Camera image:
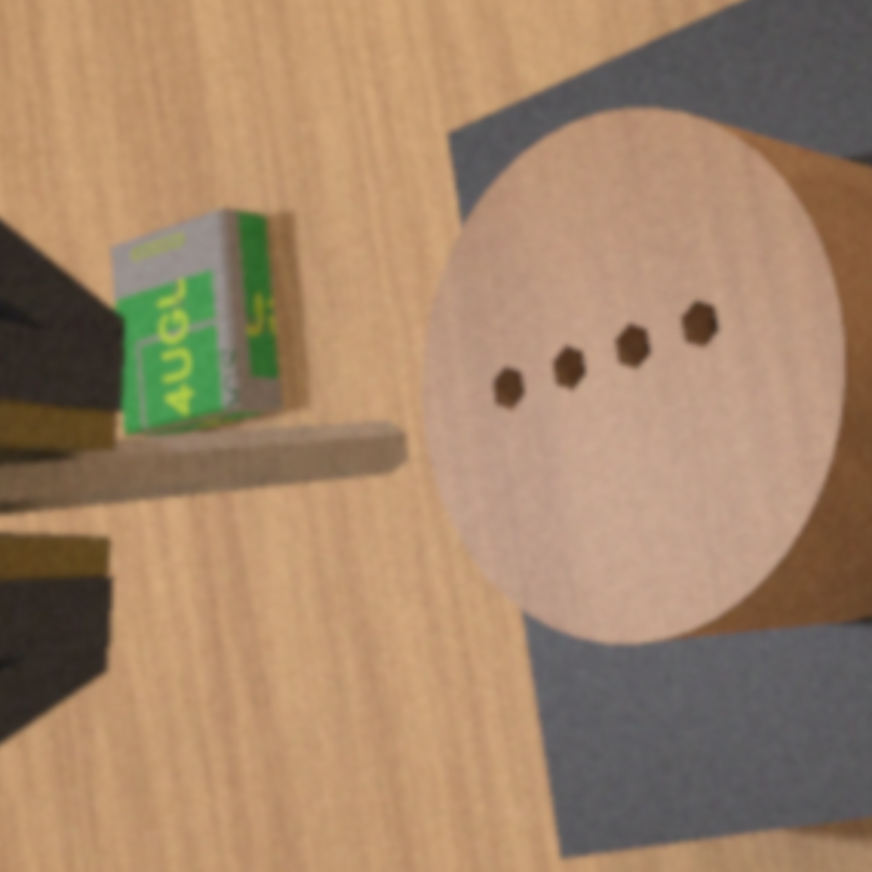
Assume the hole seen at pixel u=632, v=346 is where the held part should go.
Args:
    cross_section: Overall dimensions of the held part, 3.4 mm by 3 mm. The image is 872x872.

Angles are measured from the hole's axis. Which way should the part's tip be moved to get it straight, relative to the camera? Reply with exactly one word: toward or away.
toward
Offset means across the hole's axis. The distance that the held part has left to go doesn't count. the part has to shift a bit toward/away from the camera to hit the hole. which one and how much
away, 9.3 mm
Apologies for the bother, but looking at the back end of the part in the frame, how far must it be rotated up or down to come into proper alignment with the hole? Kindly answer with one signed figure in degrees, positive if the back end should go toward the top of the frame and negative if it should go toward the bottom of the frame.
+4°
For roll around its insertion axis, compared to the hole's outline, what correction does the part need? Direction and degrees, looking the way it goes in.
Counterclockwise 13°
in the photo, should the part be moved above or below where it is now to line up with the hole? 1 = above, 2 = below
1
